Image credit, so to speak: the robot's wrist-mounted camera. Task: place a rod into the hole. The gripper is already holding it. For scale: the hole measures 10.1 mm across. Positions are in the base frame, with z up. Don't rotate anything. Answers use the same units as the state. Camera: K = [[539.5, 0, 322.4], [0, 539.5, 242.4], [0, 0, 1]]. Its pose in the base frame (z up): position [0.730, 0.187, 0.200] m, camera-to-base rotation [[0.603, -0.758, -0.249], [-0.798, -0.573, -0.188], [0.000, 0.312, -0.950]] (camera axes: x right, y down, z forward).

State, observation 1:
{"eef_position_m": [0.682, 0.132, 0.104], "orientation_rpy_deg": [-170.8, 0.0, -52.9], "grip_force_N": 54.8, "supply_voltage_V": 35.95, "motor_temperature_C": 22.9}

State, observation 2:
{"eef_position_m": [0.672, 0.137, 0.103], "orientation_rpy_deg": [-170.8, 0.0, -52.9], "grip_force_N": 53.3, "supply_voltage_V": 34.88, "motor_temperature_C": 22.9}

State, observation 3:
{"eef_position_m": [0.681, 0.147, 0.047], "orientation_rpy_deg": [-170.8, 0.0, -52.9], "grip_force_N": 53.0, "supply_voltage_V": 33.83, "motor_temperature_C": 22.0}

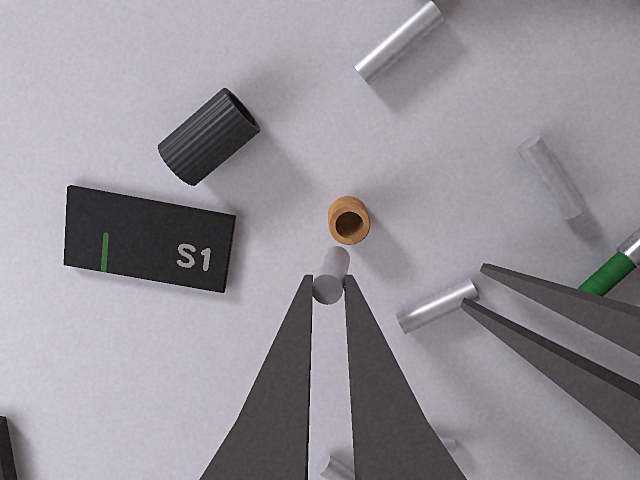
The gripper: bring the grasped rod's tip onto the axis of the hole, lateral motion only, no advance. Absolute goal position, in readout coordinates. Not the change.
[0.691, 0.149, 0.047]
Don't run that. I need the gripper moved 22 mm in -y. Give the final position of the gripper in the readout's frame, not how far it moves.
[0.681, 0.125, 0.047]
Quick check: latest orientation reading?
[-170.8, 0.0, -52.9]
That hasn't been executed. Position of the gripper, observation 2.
[0.672, 0.137, 0.103]
